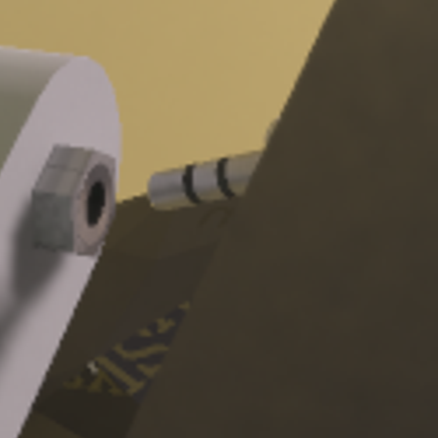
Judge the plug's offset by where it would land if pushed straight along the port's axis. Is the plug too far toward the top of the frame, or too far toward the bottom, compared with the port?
Too far toward the top
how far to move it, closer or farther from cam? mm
closer, 8 mm
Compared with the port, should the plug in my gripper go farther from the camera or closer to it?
It should go closer to the camera.
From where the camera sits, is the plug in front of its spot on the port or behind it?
behind
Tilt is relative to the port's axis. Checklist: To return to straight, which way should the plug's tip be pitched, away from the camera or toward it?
The tip should be pitched 12° toward the camera.
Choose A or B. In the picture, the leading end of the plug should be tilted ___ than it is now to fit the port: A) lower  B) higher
B
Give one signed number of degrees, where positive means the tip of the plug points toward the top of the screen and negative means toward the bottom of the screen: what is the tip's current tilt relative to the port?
-16
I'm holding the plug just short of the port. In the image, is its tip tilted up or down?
Down
